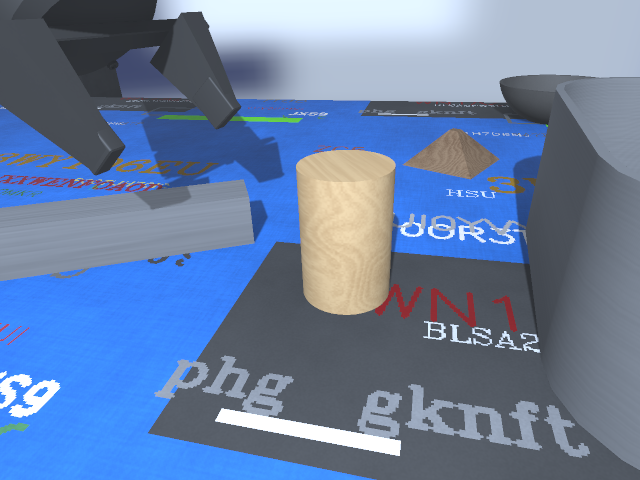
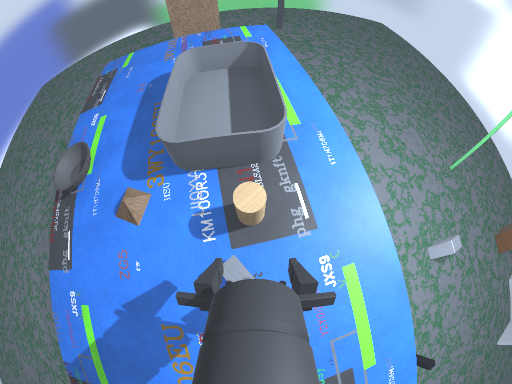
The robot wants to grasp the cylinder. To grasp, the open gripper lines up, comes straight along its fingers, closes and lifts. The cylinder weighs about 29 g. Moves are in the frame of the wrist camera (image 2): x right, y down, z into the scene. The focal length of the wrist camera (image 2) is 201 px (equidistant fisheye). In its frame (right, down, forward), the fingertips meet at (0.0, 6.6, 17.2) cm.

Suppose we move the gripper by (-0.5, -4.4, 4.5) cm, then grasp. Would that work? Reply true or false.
true

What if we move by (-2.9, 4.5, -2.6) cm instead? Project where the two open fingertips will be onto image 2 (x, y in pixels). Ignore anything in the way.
(189, 317) and (256, 322)

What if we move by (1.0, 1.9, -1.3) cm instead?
(233, 290) and (301, 288)
